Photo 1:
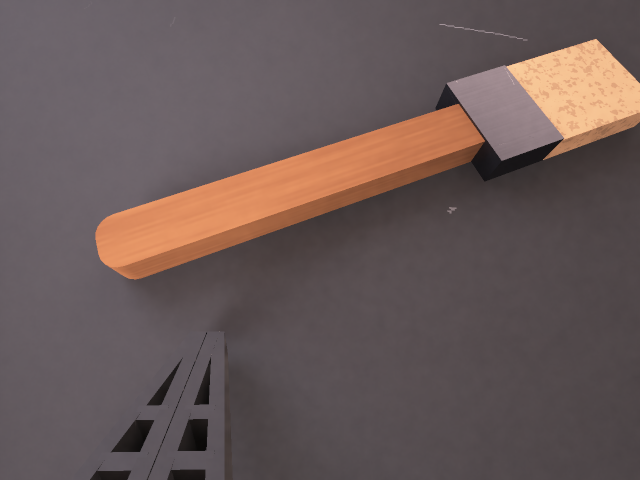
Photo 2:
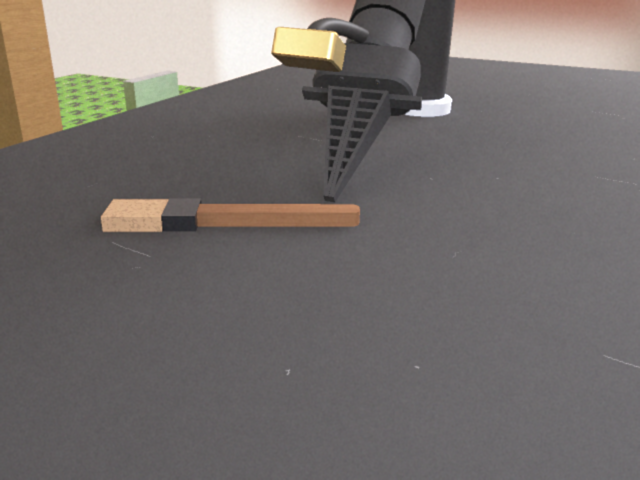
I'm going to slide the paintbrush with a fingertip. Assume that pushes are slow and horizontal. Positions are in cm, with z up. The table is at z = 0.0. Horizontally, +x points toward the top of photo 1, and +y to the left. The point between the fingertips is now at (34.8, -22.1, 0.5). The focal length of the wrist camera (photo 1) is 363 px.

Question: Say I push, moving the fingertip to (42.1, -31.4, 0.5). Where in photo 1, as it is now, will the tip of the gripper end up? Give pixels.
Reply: (487, 140)

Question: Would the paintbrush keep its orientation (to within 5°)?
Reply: Yes.
